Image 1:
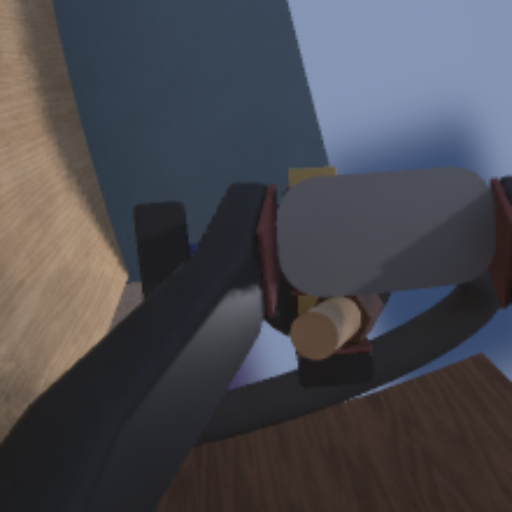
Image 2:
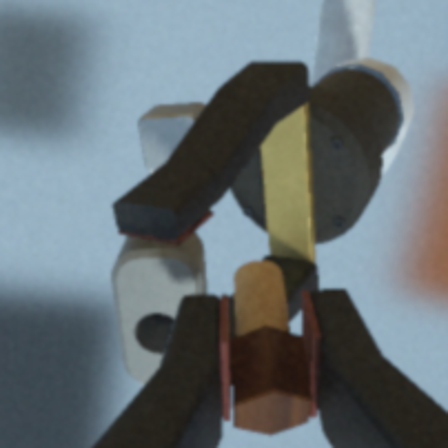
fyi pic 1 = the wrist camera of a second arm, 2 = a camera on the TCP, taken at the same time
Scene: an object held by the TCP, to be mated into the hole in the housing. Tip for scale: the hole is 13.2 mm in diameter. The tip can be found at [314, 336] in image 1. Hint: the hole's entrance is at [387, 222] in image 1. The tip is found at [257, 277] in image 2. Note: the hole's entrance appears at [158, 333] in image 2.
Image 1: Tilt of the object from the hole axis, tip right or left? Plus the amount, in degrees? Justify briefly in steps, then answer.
Tip at [314, 336]
30 mm back along its center line: [347, 311]
If it were straight, that would be at [311, 310]
The difference has a component of 35.1 px right
At about 3.57 px/mm, that's 35.1 / 3.57 = 9.8 mm
Its back end leans asin(9.8 / 30) = 19° that way, so its tip points left
=> Left, 19 deg
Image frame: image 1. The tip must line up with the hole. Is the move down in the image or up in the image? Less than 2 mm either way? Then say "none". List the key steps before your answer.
Tip at [314, 336], hole at [387, 222]
Gap along the axis ≈ 5.2 mm
Pushed straight in, it lands at [314, 341]
Its miss has a component of 118.8 px down in the image
Scale that way ≈ 4.3 px/mm
Offset = 118.8 / 4.3 = 27.6 mm
=> Up
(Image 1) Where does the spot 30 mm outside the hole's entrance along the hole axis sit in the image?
[372, 215]
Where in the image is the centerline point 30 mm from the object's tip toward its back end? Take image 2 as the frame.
[268, 378]
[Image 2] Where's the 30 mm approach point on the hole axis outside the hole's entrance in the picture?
[144, 402]
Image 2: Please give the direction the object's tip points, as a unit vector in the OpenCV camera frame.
[-0.02, -0.54, 0.84]
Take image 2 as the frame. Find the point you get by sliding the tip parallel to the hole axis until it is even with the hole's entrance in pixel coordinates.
[256, 268]
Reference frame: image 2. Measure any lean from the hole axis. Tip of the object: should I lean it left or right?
Right.
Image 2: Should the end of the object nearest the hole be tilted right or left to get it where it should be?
right
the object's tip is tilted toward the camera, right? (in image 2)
yes
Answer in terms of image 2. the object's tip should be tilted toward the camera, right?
no
